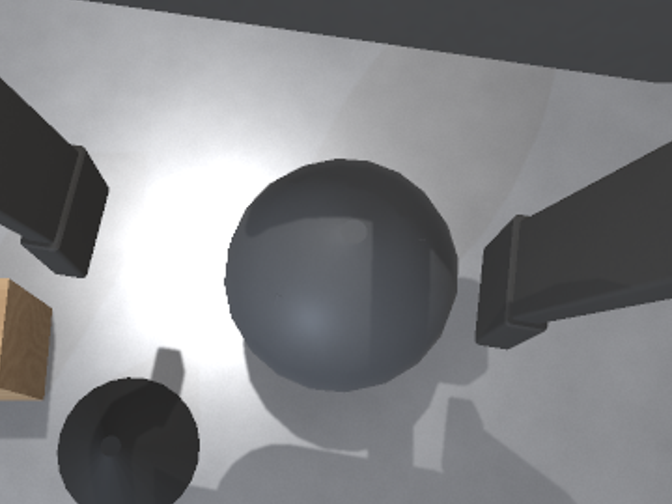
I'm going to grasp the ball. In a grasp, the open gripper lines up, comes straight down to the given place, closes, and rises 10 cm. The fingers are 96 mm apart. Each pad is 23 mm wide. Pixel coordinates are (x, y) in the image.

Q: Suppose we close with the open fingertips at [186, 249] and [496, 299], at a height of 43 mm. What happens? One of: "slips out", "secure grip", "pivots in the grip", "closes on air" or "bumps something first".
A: secure grip
